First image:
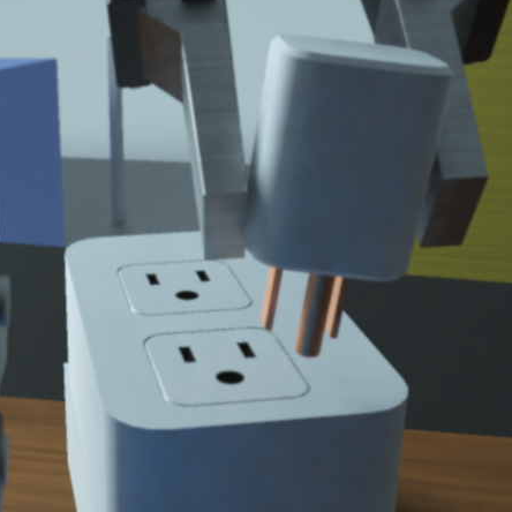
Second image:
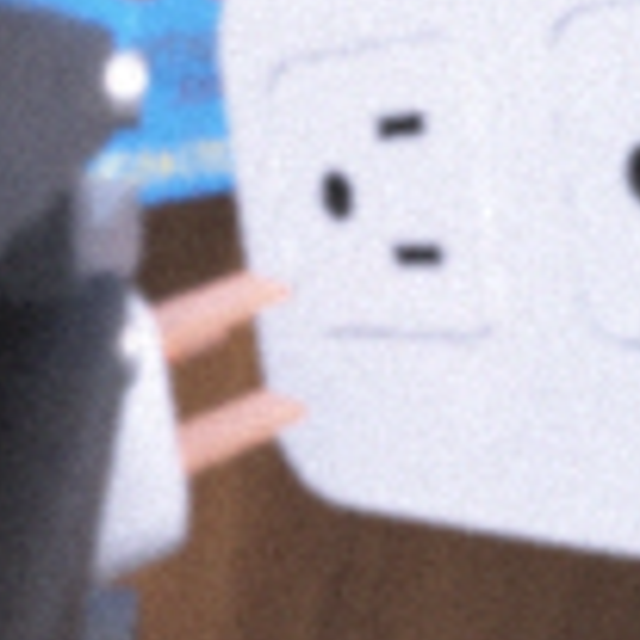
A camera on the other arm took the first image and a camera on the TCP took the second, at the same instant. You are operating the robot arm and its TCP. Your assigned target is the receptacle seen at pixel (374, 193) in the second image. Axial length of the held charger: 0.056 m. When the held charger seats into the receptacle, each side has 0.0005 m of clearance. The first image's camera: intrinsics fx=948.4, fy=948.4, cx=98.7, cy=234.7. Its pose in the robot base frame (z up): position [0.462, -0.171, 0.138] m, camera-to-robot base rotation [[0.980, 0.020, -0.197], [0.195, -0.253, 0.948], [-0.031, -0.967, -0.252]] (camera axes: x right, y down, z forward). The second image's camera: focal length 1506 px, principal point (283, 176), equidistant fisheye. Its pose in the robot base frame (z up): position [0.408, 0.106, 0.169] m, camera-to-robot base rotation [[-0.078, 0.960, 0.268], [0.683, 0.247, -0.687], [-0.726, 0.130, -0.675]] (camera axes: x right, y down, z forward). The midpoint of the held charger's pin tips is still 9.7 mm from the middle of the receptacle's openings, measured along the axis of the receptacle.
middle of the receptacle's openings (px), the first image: (222, 363)
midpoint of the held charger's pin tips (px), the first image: (301, 339)
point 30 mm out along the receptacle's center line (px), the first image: (226, 225)
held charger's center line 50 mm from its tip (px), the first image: (353, 81)
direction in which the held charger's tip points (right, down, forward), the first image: [-0.11, 0.94, 0.33]
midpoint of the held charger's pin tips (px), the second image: (248, 333)
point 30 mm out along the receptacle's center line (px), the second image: (113, 242)
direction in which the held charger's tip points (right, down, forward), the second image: [0.76, -0.26, 0.59]
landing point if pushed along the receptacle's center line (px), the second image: (323, 315)
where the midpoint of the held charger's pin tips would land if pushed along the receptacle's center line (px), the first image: (299, 384)

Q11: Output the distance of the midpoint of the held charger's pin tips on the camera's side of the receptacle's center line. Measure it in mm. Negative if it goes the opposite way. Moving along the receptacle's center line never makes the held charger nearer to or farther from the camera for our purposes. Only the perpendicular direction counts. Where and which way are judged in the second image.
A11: -12.4

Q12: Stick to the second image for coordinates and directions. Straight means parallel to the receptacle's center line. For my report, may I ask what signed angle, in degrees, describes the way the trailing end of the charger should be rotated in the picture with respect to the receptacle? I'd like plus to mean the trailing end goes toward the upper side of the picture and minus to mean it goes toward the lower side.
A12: +7°

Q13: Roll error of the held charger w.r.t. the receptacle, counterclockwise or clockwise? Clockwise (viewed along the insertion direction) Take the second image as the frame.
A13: clockwise

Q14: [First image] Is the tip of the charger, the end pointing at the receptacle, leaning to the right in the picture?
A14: No

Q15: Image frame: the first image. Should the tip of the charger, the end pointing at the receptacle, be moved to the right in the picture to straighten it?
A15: Yes

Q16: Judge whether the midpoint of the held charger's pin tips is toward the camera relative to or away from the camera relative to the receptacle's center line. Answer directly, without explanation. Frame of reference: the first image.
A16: toward
